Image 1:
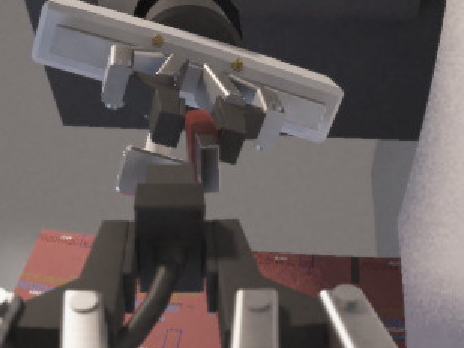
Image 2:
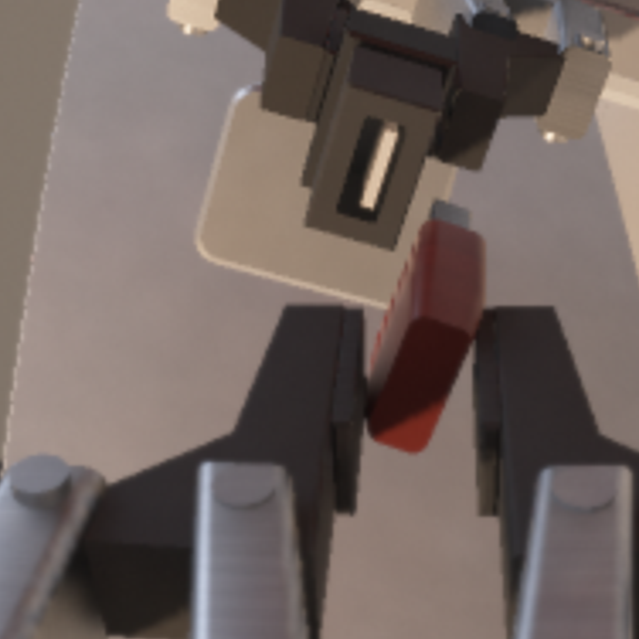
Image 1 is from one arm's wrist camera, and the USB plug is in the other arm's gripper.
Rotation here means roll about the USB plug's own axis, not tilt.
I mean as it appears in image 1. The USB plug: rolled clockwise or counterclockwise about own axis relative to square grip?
Counterclockwise
